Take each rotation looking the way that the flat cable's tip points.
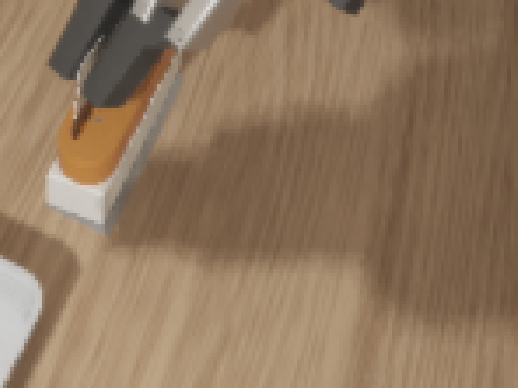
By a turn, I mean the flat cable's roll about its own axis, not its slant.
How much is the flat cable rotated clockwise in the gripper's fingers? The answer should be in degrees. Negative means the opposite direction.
-21
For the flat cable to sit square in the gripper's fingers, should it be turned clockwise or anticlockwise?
Clockwise
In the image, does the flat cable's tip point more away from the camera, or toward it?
Away
